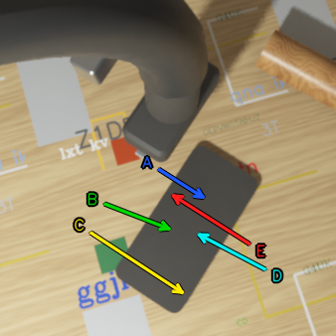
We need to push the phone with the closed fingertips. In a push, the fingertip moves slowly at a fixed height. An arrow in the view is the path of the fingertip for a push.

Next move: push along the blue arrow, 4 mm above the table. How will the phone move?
It slides, and turns clockwise by about 20° (seen from above).
